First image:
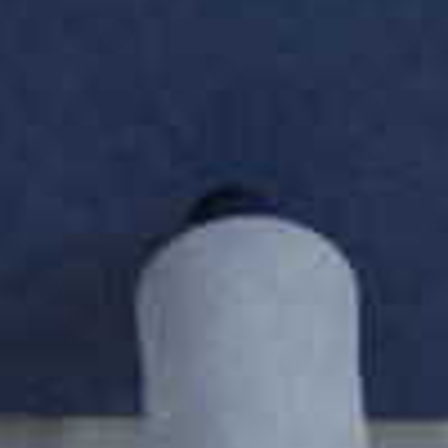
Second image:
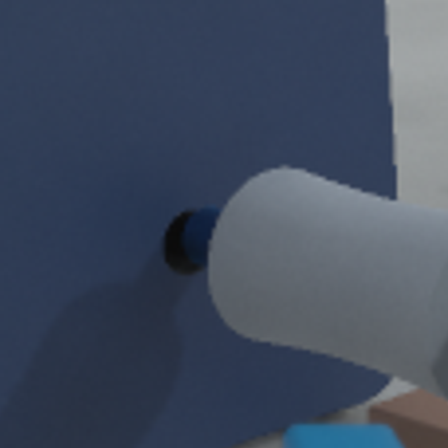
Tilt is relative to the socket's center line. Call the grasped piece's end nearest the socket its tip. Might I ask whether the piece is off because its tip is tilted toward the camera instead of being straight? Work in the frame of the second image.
Yes

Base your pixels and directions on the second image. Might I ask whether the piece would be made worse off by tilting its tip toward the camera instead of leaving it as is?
Yes

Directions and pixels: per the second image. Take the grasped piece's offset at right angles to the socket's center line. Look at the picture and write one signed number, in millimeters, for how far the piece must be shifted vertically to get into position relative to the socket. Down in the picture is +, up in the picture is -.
+1.4 mm

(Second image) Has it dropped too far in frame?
No
